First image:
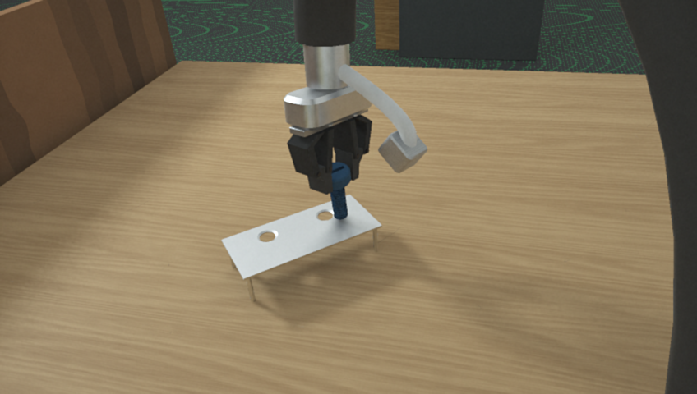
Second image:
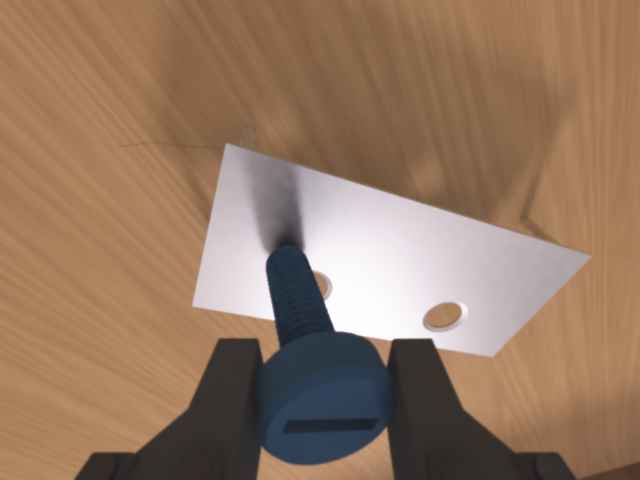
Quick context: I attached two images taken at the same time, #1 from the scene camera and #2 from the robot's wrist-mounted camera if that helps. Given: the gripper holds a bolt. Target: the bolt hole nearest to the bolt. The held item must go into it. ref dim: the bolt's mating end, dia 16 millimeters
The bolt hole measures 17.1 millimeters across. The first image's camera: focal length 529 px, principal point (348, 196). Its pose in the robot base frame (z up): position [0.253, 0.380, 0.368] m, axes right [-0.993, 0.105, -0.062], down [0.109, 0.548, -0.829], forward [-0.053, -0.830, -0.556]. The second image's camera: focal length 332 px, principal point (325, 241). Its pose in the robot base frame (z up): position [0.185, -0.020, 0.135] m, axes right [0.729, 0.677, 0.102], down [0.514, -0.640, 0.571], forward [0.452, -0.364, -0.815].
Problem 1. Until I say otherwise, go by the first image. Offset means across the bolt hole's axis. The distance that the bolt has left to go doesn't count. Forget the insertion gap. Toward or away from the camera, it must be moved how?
Away from the camera
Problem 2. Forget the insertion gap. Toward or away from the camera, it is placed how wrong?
Too much toward the camera
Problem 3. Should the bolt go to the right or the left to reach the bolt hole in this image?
The left
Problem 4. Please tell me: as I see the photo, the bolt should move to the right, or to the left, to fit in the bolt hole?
To the left
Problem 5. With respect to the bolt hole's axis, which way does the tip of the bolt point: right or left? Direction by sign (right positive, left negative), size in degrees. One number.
2
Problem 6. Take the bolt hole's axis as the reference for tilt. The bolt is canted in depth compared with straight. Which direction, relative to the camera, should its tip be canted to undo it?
Toward the camera
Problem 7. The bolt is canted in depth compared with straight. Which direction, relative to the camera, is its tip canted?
Away from the camera
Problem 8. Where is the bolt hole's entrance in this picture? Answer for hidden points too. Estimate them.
(325, 215)
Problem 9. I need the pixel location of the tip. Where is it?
(340, 214)
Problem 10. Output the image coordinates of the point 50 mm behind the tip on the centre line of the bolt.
(336, 180)
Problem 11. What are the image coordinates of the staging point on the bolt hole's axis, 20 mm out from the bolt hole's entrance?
(323, 199)
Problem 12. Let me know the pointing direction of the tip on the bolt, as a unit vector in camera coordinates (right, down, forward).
[0.09, 0.71, 0.69]
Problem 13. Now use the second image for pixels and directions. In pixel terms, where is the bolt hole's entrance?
(306, 289)
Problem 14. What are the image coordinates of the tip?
(286, 263)
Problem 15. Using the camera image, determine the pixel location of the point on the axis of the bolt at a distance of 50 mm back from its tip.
(318, 375)
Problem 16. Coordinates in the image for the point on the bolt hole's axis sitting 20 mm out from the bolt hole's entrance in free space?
(310, 328)
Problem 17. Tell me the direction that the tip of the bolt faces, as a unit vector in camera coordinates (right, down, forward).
[-0.25, -0.47, 0.85]
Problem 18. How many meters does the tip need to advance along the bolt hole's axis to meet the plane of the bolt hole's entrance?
0.0032 m
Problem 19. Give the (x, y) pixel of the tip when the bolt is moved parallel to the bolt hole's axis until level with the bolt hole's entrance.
(286, 258)
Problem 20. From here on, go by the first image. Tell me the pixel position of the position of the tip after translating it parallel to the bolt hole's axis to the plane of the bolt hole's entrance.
(341, 217)
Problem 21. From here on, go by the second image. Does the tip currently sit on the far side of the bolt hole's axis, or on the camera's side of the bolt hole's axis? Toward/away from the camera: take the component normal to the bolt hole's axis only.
Camera's side
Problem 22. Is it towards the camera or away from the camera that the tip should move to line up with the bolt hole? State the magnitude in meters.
Away, 0.0164 m
